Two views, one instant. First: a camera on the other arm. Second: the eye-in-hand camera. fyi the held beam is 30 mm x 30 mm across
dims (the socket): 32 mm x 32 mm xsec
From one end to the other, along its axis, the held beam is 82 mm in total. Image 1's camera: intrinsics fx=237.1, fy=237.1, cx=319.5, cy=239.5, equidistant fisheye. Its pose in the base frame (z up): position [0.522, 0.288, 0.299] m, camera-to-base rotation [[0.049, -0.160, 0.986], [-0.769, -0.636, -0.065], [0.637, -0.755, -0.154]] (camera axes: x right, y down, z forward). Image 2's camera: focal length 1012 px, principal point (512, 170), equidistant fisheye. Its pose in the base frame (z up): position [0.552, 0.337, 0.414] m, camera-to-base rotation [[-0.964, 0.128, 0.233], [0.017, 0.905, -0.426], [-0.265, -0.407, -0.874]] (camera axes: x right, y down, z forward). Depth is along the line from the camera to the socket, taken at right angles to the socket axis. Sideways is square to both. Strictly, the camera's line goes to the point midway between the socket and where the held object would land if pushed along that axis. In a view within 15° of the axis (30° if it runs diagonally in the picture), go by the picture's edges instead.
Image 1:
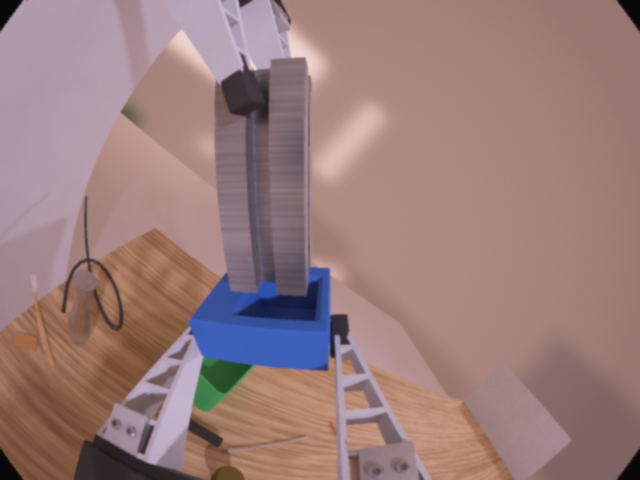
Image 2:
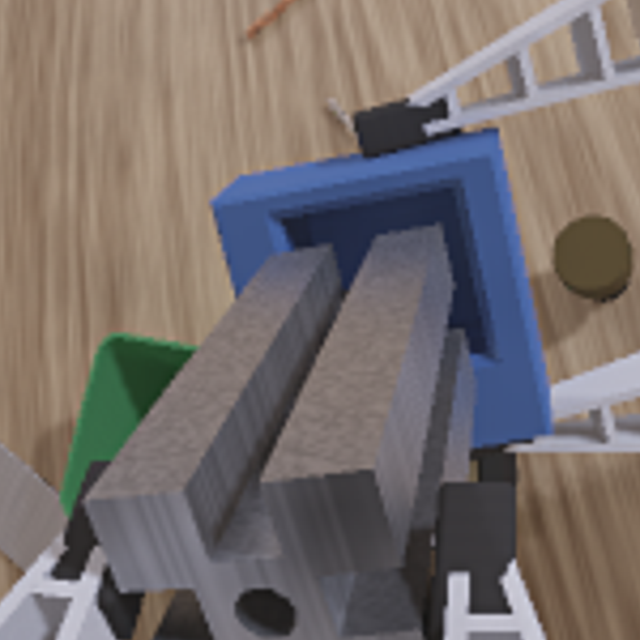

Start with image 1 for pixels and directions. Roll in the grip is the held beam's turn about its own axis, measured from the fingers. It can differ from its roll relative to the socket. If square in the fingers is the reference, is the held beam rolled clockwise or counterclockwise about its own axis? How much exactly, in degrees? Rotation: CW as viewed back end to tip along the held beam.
counterclockwise, 11°
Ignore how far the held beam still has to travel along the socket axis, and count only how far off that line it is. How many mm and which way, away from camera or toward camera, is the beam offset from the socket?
1.8 mm away from the camera.
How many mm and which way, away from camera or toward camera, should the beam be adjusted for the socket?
1.8 mm toward the camera.
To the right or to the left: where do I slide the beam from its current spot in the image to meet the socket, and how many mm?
To the right, 2.2 mm
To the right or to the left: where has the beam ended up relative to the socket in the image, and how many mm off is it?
To the left, 2.2 mm
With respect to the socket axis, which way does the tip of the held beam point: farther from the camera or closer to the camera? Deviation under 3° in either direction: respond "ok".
ok
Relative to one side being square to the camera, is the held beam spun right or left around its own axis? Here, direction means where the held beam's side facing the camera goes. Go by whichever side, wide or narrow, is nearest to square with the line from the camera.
left
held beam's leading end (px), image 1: (274, 274)
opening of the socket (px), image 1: (281, 293)
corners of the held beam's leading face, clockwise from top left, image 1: (252, 259), (311, 261), (306, 295), (230, 290)
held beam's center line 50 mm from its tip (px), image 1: (269, 155)
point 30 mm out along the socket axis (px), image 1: (277, 229)
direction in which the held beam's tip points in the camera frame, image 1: [-0.01, 0.94, 0.35]
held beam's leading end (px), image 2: (374, 321)
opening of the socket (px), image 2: (383, 290)
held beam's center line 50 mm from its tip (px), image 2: (321, 461)
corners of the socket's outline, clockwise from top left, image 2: (278, 221), (452, 189), (488, 356), (321, 383)
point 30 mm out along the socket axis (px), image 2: (359, 355)
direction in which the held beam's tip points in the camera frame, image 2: [0.01, -0.22, 0.98]
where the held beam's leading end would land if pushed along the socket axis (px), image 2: (380, 304)
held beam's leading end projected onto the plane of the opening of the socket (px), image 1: (276, 291)
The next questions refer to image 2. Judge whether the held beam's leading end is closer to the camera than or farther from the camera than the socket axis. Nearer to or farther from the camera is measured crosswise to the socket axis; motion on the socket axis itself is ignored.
farther
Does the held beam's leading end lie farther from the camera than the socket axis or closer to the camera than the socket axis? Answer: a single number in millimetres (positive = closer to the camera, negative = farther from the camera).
-2.8
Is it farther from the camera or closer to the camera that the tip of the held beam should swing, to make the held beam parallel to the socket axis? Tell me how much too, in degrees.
0°
